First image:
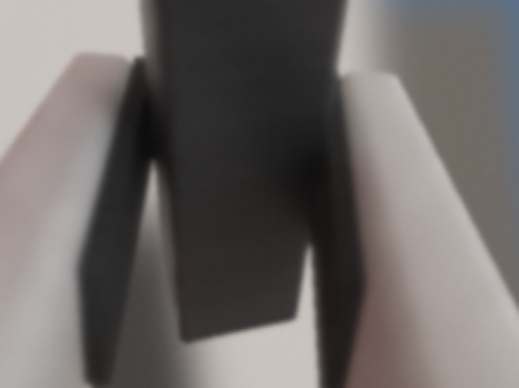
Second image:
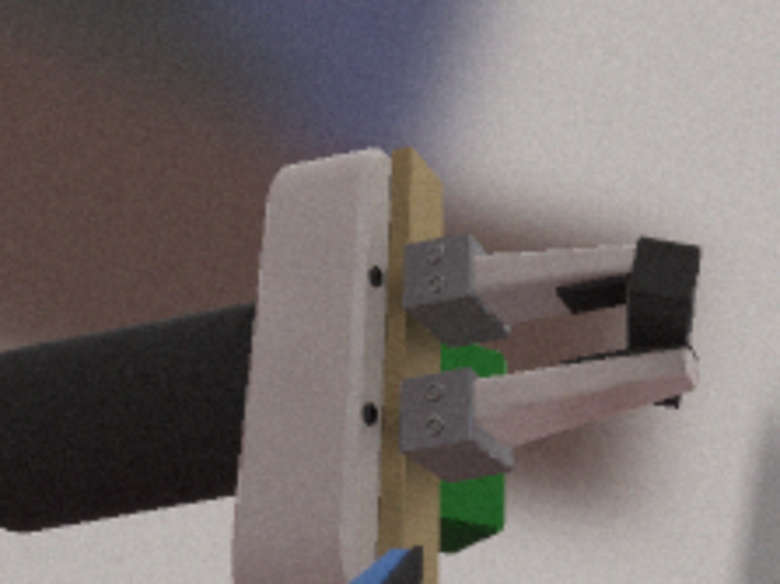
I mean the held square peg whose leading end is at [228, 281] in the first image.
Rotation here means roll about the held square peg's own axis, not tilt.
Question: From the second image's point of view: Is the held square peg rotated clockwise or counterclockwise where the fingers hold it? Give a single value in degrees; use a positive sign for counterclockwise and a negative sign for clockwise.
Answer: -15.5
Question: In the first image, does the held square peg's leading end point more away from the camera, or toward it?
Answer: away
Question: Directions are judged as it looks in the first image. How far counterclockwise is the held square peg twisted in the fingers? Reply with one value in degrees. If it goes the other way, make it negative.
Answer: 15.5
